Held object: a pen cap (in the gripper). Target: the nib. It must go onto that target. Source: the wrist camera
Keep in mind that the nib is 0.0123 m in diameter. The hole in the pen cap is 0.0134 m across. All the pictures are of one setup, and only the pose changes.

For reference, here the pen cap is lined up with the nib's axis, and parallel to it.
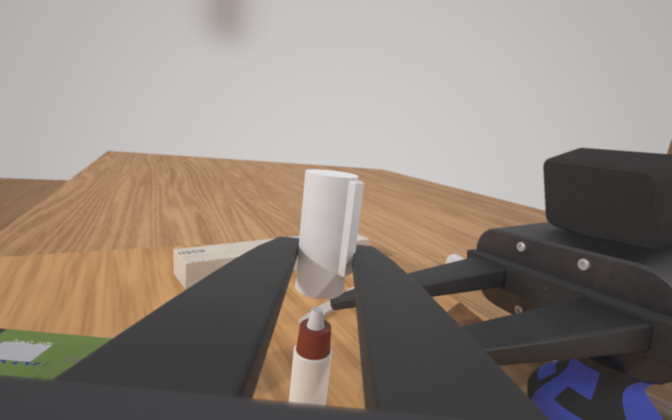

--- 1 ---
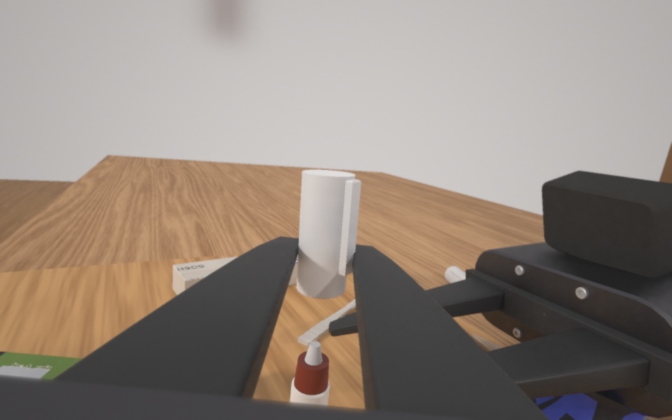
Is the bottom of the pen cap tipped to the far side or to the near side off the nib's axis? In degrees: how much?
0°

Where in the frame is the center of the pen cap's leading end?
[321, 288]

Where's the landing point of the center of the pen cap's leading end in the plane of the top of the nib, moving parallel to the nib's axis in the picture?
[315, 340]
